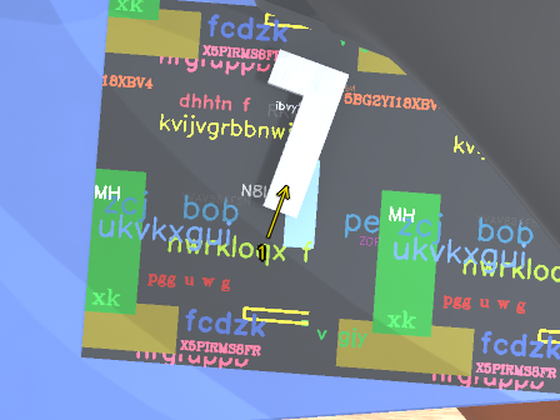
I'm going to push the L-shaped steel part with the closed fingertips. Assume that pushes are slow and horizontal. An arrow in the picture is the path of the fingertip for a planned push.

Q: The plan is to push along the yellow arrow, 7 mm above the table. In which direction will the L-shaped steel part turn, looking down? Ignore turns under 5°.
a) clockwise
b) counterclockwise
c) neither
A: c
